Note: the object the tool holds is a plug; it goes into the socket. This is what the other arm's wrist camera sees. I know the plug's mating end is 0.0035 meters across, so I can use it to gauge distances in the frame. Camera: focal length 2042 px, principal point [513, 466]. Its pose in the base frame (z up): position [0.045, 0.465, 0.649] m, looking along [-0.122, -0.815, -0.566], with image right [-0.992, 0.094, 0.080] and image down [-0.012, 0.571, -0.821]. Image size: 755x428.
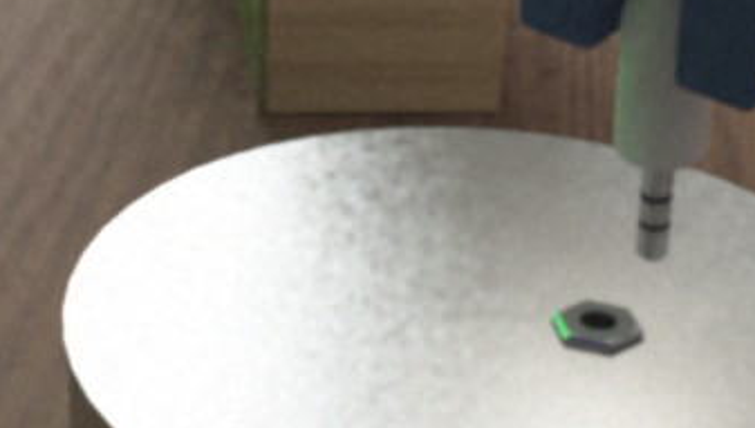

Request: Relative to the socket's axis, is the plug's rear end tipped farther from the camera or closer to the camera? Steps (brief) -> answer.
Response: Tip at [651, 255]
20 mm back along its center line: [664, 95]
If it were straight, that would be at [674, 85]
The difference has a component of 10.1 px closer to the camera
At about 3.97 px/mm, that's 10.1 / 3.97 = 2.5 mm
Its rear end leans asin(2.5 / 20) = 7° that way, so its tip points farther from the camera
Answer: closer

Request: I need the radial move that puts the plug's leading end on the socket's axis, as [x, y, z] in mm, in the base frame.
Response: [6.3, 6.8, 0.0]

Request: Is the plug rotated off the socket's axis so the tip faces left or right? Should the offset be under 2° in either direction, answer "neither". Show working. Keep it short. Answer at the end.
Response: Tip at [651, 255]
20 mm back along its center line: [664, 95]
If it were straight, that would be at [674, 85]
The difference has a component of 9.2 px left
At about 9.73 px/mm, that's 9.2 / 9.73 = 0.9 mm
Its rear end leans asin(0.9 / 20) = 3° that way, so its tip points right
Answer: right

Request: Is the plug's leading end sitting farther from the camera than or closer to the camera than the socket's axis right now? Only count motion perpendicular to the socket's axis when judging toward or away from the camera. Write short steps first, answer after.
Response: Tip at [651, 255], socket at [598, 321]
Gap along the axis ≈ 4.4 mm
Pushed straight in, it lands at [647, 290]
Its miss has a component of 36.2 px farther from the camera
Scale that way ≈ 4.57 px/mm
Offset = 36.2 / 4.57 = 7.9 mm
Answer: farther

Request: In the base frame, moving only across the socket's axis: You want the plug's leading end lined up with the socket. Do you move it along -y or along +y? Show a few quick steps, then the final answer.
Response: Move right ≈ -4.8 mm, along [-0.98, 0.20, 0.00]
Move farther from the camera ≈ -7.9 mm, along [-0.20, -0.98, 0.00]
y: -4.8 × 0.2 + -7.9 × -0.98 = 6.8 mm
Answer: +y

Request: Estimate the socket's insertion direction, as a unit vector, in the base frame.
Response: [0.00, 0.00, -1.00]

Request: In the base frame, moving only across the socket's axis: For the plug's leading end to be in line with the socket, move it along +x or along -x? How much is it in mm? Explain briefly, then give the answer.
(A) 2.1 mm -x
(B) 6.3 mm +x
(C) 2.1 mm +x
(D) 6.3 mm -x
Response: Move right ≈ -4.8 mm, along [-0.98, 0.20, 0.00]
Move farther from the camera ≈ -7.9 mm, along [-0.20, -0.98, 0.00]
x: -4.8 × -0.98 + -7.9 × -0.2 = 6.3 mm
Answer: B

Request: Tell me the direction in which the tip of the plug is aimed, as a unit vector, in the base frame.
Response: [-0.07, -0.11, -0.99]
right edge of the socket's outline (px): [617, 323]
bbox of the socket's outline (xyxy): [579, 311, 617, 331]
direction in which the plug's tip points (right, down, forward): [-0.02, 0.75, 0.66]
